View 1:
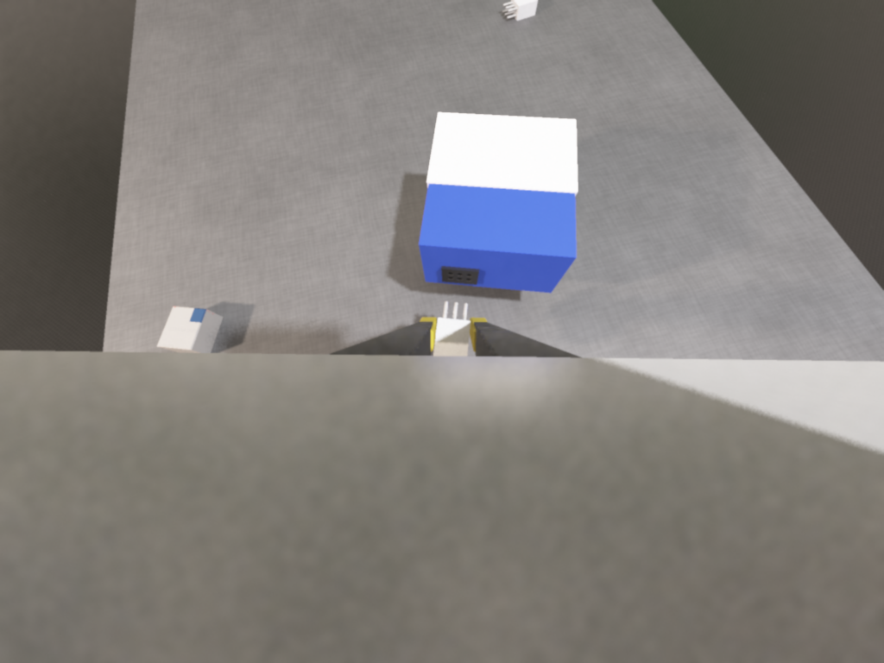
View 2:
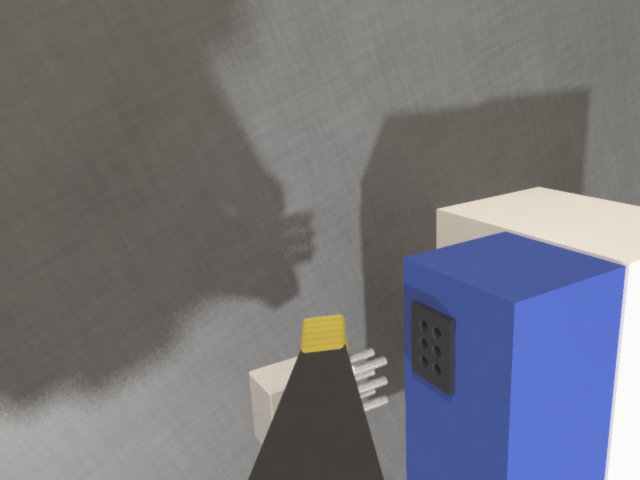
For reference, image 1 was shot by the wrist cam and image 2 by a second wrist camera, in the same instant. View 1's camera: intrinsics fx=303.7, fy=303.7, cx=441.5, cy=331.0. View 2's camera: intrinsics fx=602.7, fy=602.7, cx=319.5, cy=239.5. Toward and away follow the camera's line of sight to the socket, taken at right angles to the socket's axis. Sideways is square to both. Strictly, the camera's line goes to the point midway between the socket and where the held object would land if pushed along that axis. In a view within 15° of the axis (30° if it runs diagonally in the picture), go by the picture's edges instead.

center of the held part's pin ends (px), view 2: [378, 375]
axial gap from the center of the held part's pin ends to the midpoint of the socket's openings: 1.87 cm
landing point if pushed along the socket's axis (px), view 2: [440, 353]
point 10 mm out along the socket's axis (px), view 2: [398, 358]
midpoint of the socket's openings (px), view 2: [429, 347]
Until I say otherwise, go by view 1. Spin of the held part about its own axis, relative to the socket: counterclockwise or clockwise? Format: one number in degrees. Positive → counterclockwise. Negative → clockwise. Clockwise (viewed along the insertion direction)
0.0
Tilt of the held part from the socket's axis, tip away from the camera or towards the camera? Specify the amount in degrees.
0.4 degrees towards
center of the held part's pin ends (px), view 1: [456, 305]
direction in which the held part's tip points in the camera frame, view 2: [0.87, -0.19, 0.46]
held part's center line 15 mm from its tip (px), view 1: [453, 332]
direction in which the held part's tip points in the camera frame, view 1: [0.12, -0.95, 0.30]
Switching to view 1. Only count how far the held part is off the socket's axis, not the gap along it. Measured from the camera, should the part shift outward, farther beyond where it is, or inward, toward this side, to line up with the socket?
Outward
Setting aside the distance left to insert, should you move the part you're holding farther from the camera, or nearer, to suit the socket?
Farther
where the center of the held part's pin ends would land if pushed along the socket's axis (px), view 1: [459, 273]
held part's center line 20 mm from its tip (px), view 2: [303, 401]
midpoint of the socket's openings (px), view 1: [459, 277]
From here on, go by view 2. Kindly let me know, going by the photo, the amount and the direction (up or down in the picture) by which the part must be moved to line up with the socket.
Up, 2.2 mm
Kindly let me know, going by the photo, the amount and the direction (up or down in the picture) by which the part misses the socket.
Down, 2.2 mm
